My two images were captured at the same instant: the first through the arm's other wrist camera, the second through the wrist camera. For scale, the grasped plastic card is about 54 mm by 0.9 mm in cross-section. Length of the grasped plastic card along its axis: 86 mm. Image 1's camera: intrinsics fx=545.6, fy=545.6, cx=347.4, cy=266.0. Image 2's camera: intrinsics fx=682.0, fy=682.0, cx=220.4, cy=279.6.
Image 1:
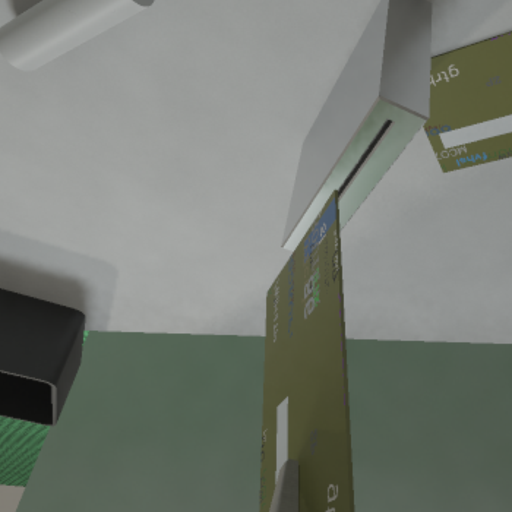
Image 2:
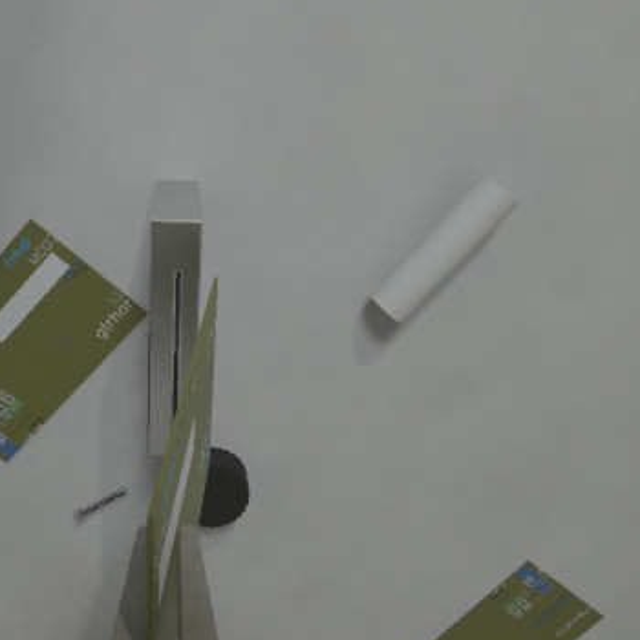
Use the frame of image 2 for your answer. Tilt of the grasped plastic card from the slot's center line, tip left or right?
Right

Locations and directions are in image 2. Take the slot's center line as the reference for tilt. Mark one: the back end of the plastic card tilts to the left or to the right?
left

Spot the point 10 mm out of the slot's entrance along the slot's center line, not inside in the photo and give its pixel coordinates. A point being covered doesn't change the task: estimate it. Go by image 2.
x=176, y=376

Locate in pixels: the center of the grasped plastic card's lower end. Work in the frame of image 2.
x=212, y=373

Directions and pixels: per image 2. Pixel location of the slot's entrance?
x=176, y=360

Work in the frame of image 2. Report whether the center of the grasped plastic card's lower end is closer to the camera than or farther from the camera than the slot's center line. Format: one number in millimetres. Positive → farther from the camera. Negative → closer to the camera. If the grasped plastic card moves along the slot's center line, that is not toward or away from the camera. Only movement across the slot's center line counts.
-7.0

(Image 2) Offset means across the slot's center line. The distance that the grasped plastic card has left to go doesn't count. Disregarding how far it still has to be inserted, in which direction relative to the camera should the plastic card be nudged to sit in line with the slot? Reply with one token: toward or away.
away

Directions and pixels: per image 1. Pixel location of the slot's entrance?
x=346, y=183

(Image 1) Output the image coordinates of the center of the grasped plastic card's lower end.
x=297, y=247

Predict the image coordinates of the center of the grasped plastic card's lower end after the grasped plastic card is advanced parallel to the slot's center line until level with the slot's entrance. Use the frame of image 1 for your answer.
x=308, y=187

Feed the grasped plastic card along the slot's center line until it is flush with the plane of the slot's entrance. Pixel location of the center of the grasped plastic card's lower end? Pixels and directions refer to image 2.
x=208, y=337

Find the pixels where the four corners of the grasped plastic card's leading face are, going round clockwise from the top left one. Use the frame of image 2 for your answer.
x=214, y=282, x=218, y=282, x=209, y=455, x=206, y=454

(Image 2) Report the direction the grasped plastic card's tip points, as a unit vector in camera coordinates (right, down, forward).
[0.09, -0.36, 0.93]

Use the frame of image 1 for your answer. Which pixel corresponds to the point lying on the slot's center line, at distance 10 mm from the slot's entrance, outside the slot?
x=343, y=209

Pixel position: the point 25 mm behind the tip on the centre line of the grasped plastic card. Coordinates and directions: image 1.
x=297, y=327

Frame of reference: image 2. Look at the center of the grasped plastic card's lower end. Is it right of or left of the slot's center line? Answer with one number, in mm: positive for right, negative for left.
9.8

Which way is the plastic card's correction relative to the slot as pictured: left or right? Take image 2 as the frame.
Left

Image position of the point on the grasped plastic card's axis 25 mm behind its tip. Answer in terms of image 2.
x=200, y=427
